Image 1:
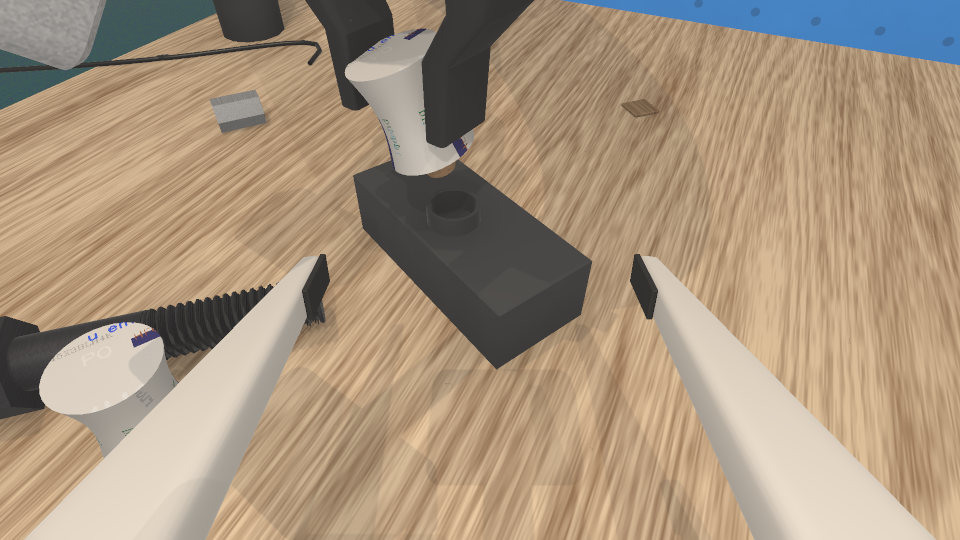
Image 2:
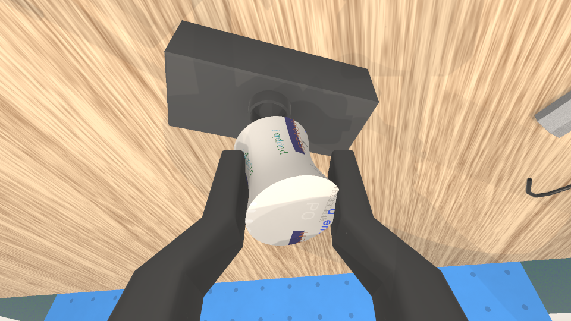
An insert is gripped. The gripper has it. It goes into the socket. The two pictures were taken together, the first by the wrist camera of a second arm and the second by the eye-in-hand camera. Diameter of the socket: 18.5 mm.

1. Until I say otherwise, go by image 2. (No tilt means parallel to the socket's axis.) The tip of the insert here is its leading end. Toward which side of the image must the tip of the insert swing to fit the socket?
Right
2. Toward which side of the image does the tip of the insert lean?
Left
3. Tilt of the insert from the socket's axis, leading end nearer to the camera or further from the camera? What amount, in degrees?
Further, 13 degrees
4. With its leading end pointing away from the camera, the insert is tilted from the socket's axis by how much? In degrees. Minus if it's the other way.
+13
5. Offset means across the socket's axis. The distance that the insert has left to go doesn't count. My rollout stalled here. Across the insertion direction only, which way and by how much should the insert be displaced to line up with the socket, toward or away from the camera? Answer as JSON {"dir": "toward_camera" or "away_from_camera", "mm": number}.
{"dir": "away_from_camera", "mm": 5.4}
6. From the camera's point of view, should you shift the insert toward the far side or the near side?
The far side
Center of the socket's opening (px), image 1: (453, 203)
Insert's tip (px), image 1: (441, 169)
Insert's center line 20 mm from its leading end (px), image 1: (421, 122)
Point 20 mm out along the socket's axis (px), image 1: (451, 160)
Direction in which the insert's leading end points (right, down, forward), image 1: [0.31, 0.67, 0.67]
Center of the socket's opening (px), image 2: (269, 117)
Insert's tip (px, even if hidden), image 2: (267, 137)
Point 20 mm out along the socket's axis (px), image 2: (267, 147)
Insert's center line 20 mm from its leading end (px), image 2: (277, 165)
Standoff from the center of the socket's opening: 19.1 mm
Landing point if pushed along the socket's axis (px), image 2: (269, 109)
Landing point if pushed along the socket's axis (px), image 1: (443, 209)
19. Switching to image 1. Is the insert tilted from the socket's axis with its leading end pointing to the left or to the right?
Right
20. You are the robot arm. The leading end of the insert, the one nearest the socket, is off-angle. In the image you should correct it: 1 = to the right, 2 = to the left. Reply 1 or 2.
2
